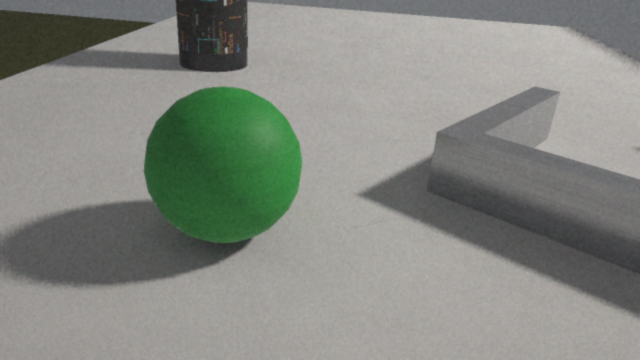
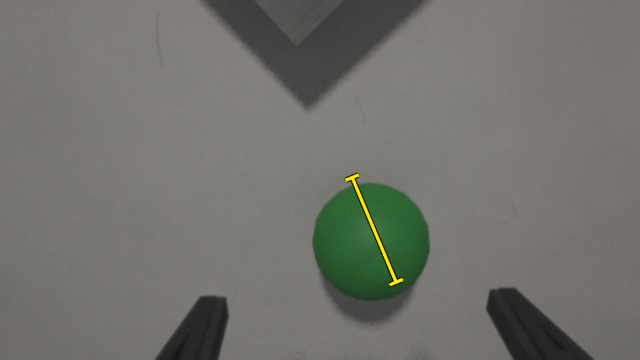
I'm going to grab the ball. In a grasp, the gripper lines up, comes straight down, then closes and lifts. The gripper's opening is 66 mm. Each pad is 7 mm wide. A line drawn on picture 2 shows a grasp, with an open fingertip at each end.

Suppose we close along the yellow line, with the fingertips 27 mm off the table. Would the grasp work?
Yes.

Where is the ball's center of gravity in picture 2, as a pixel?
[370, 240]
